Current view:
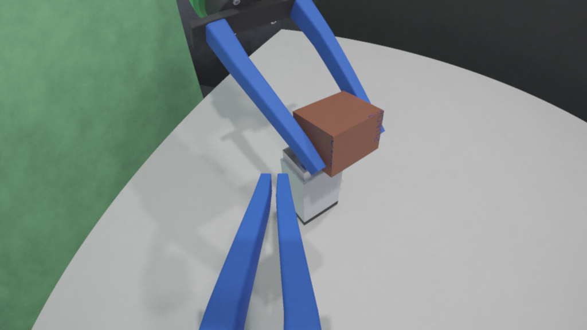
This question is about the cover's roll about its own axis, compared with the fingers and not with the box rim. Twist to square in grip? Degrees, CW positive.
+3°
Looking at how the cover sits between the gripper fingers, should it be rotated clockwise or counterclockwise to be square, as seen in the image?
Clockwise
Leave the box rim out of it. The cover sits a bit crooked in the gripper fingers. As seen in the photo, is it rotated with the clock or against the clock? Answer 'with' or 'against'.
against
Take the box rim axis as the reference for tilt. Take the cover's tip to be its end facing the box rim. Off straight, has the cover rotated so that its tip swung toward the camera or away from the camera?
Toward the camera
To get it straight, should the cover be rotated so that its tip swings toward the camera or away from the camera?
Away from the camera
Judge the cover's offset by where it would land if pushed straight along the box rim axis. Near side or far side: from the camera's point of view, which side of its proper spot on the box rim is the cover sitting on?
Near side
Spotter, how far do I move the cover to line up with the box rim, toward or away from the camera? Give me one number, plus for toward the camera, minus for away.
-20.2 mm
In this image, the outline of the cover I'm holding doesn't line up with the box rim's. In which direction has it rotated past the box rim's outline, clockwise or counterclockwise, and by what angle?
Counterclockwise, 3°.
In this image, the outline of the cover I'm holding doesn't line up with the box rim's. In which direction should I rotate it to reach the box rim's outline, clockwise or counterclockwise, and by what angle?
Clockwise, 3°.
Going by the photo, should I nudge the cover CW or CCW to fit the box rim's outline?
Nudge it 3° CW.
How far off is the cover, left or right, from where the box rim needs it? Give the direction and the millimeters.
16.6 mm right
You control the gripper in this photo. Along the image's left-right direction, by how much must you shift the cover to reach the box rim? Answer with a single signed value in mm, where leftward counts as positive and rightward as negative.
+16.6 mm
